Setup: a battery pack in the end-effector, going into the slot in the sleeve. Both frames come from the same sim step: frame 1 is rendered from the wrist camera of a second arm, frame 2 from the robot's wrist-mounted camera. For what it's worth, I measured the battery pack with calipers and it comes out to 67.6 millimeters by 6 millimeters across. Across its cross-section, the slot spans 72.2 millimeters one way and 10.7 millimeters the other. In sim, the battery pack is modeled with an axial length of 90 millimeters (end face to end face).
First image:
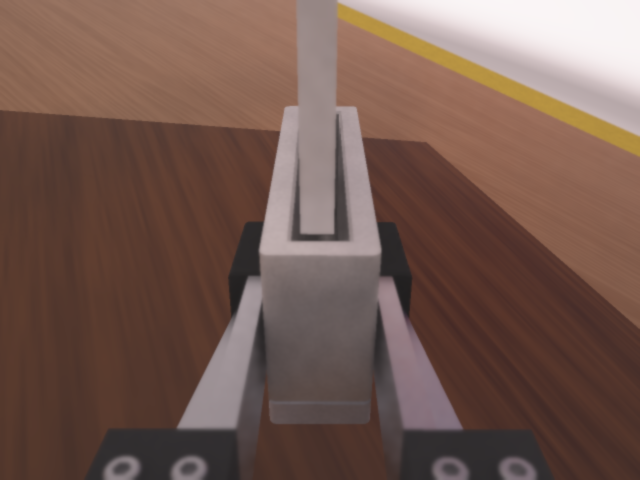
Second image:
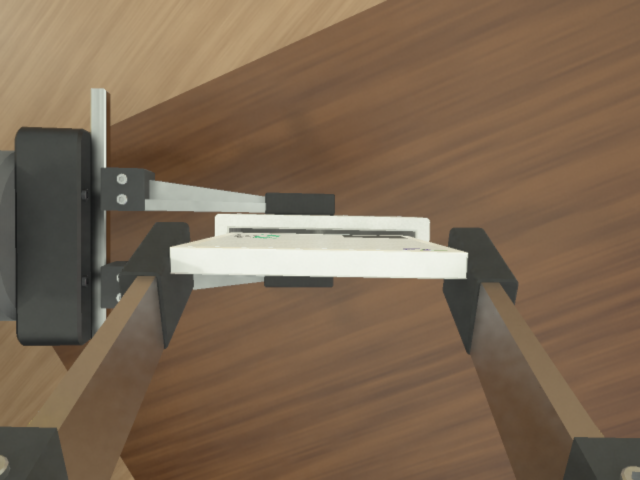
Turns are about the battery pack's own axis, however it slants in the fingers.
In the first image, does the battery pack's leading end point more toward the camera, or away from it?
Away

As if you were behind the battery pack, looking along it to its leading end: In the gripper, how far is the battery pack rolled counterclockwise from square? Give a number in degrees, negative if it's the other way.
0

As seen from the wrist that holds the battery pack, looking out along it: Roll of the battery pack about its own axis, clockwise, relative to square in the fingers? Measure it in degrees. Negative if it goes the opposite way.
0
